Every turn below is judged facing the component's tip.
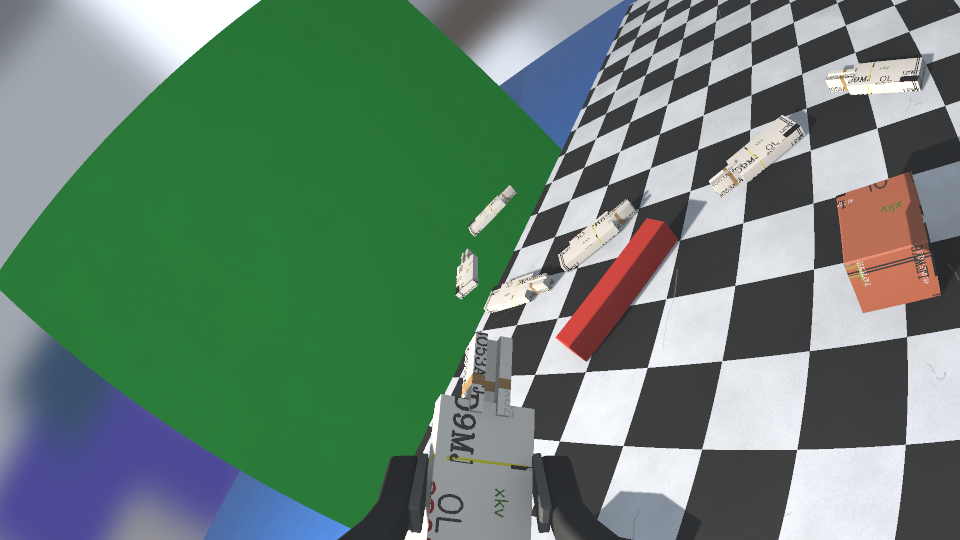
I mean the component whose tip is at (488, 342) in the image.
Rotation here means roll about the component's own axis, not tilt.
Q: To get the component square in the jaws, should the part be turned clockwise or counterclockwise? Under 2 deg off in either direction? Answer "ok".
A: Clockwise
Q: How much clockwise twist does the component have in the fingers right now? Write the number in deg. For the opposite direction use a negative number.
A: -17
